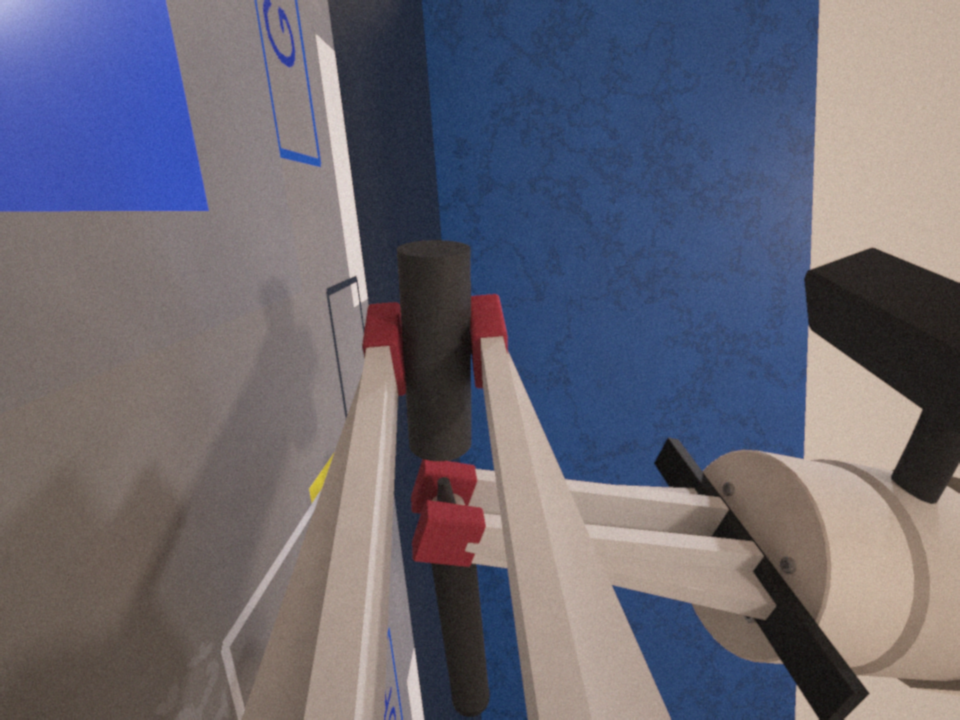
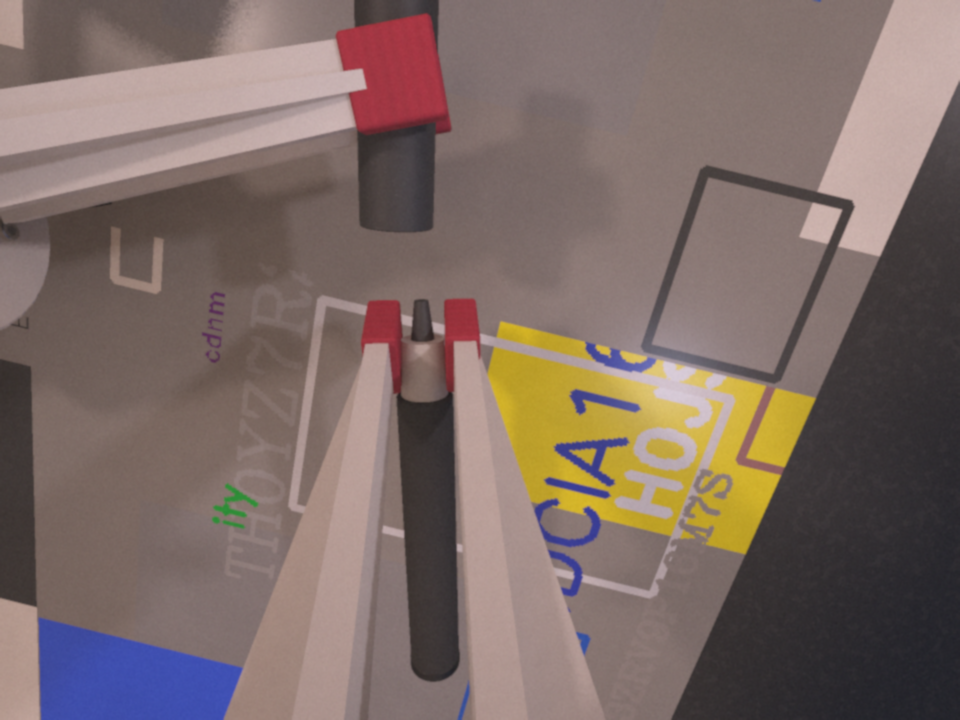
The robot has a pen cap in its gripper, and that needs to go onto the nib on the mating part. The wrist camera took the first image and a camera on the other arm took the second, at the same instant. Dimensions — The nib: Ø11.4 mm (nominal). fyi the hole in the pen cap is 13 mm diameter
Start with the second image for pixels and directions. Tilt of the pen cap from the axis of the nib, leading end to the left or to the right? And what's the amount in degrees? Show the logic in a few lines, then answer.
Leading end at (396, 226)
30 mm back along its center line: (396, 75)
If it were straight, that would be at (389, 77)
The difference has a component of 8.0 px to the right
At about 4.96 px/mm, that's 8.0 / 4.96 = 1.6 mm
Its tail end leans asin(1.6 / 30) = 3° that way, so its leading end points to the left
Answer: 3° left
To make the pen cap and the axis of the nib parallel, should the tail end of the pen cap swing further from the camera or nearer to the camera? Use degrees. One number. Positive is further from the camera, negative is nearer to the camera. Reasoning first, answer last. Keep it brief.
If it were straight, the pen cap would be seen about 86° from end-on
It's seen about 82° from end-on
Its tail end leans 86 - 82 = 4° nearer to the camera, so its leading end points further from the camera
Answer: 4
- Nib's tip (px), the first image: (443, 481)
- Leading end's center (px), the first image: (440, 443)
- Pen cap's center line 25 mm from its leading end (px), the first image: (437, 356)
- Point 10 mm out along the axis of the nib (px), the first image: (440, 453)
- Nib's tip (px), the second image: (421, 300)
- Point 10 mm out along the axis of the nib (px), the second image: (419, 257)
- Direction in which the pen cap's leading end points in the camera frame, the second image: [-0.06, 0.93, 0.37]
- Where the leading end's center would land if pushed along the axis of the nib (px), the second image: (400, 301)
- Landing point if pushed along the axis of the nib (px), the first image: (446, 492)
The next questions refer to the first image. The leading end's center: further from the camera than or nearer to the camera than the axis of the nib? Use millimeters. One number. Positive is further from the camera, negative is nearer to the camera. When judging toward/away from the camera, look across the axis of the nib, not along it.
-4.8
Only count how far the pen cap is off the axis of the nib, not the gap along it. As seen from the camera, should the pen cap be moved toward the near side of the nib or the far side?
far
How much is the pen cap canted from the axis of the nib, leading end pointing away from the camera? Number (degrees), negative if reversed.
-3
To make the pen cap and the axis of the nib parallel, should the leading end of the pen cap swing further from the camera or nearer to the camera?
Further
